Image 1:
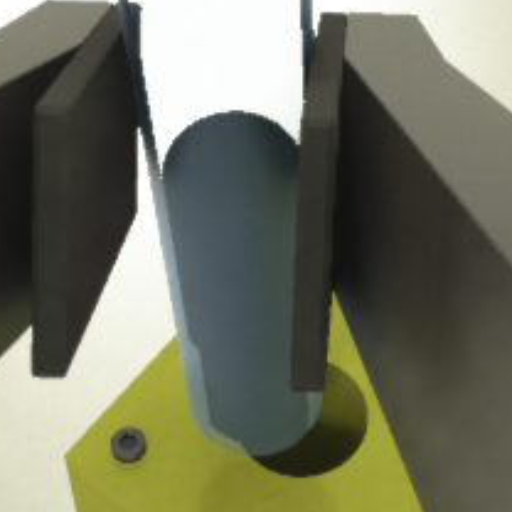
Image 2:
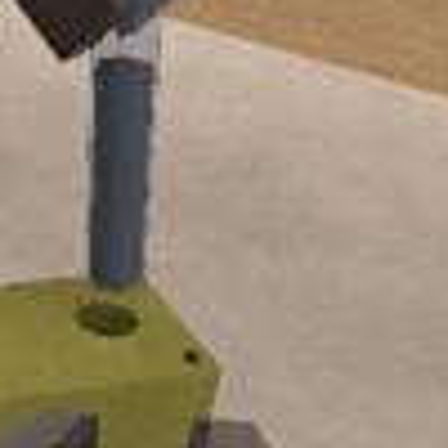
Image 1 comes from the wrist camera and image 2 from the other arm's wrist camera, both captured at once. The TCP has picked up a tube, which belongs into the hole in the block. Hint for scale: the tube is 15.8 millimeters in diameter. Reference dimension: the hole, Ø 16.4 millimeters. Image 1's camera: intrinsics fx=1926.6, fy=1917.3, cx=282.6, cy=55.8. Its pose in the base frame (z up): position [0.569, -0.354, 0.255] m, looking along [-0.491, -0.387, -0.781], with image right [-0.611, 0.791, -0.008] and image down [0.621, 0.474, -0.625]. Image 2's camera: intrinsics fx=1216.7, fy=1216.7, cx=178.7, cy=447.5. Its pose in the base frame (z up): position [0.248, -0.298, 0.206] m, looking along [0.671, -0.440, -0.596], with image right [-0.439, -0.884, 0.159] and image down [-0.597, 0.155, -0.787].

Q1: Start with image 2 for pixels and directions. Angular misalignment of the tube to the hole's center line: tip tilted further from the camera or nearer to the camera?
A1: nearer
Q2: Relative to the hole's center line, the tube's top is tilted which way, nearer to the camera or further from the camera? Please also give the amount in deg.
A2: further, 3.6°
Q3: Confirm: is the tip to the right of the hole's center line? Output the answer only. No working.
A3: yes
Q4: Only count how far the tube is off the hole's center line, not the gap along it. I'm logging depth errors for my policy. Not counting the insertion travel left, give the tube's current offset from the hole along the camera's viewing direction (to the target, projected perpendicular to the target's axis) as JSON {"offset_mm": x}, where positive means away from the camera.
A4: {"offset_mm": 5.4}
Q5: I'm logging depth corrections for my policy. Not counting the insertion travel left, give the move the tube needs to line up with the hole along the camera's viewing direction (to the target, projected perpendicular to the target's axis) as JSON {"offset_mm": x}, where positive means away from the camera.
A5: {"offset_mm": -5.4}
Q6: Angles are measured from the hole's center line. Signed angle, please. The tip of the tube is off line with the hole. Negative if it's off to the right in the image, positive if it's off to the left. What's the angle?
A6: -5.2°
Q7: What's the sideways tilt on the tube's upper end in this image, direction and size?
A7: Left, 5.2°
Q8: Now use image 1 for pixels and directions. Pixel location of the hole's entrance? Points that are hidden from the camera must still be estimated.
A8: [301, 415]
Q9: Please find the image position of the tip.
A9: [255, 395]
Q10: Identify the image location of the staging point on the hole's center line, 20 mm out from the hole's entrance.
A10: [300, 331]
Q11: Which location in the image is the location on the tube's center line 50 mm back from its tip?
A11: [235, 193]
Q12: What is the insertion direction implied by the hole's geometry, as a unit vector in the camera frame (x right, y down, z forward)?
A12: [0.01, 0.62, 0.78]
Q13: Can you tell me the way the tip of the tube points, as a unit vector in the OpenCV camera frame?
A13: [0.03, 0.54, 0.84]
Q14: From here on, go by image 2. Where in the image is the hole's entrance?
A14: [106, 319]
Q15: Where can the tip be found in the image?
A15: [115, 282]
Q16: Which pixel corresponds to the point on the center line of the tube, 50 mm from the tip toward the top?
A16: [124, 84]
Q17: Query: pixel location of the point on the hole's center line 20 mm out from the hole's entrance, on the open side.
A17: [116, 249]
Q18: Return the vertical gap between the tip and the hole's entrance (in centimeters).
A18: 0.78 cm
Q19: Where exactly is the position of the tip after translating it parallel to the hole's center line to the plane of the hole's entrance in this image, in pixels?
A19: [111, 309]
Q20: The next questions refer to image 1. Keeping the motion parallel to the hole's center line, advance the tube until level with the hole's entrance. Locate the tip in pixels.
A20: [257, 426]
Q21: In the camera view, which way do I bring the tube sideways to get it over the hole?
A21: To the right
